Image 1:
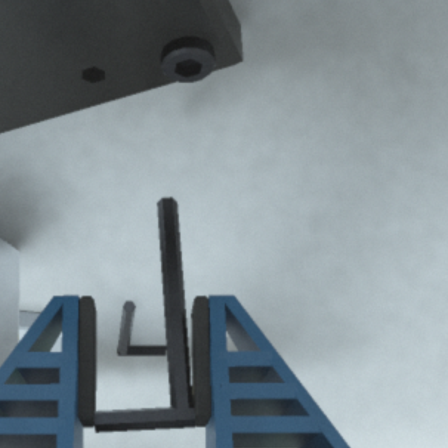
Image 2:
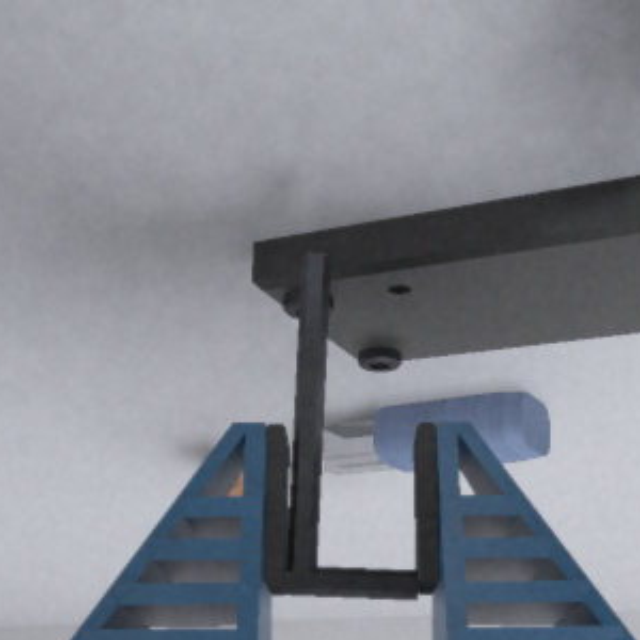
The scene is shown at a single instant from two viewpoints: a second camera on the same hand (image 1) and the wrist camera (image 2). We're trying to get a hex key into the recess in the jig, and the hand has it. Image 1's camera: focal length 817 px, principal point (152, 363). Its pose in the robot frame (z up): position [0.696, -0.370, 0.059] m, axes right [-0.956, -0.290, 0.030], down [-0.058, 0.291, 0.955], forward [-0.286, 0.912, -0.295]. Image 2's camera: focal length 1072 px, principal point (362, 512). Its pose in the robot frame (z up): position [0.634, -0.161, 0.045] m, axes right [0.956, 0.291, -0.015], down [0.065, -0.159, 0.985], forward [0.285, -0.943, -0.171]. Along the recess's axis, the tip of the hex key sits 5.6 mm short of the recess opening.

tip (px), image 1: (167, 201)
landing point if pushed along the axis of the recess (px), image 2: (317, 207)
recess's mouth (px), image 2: (399, 289)
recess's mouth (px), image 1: (93, 75)
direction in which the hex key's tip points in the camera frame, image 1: [-0.06, -0.93, 0.36]
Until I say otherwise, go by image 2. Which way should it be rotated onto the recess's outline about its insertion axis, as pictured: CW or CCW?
CCW
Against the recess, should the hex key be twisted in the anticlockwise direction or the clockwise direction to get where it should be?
anticlockwise
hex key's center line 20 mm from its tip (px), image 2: (307, 443)
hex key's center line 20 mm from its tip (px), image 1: (175, 321)
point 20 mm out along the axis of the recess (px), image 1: (95, 217)
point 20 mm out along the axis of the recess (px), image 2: (397, 441)
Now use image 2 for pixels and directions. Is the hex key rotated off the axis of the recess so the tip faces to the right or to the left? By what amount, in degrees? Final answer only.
right, 1°
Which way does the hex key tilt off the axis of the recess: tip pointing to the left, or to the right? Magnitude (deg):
right, 1°
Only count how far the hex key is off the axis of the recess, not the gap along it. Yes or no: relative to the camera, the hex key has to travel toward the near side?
No
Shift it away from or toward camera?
Away
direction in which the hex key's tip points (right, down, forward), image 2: [0.04, -0.99, 0.10]
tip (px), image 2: (316, 256)
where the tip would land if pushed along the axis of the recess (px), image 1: (165, 168)
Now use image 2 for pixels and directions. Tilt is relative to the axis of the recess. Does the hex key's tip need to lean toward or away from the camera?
It needs to lean away from the camera.
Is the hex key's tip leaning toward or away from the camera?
It's leaning toward the camera.
